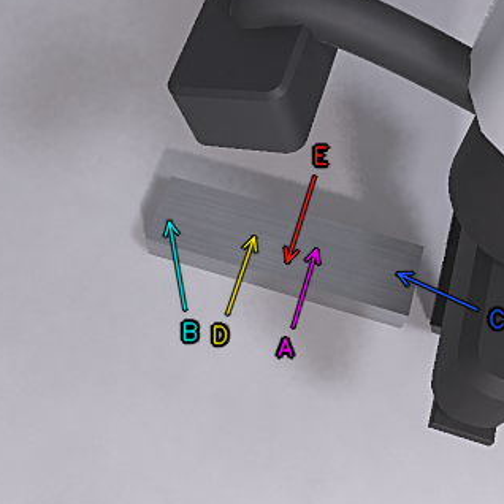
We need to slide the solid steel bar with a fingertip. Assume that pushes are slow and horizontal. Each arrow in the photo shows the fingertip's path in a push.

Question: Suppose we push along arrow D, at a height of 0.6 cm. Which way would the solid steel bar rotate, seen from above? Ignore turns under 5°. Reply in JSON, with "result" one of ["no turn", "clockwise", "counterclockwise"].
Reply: {"result": "clockwise"}
